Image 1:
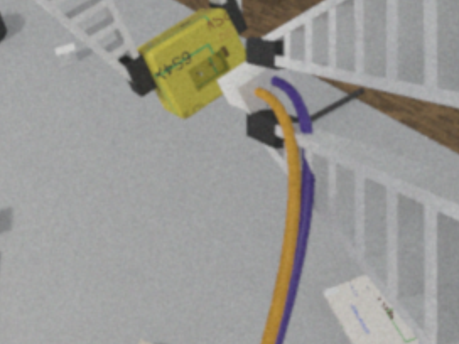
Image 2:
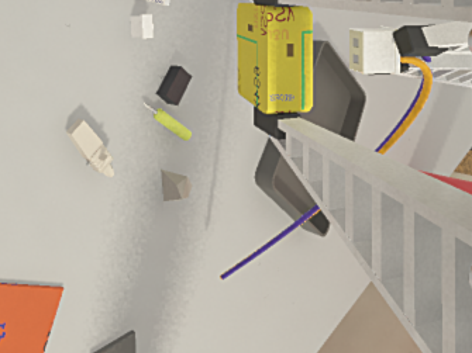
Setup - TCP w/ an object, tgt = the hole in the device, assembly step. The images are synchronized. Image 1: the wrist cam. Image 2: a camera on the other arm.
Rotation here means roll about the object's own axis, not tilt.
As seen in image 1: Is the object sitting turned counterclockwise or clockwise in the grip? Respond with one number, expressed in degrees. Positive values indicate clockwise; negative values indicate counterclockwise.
-28.8
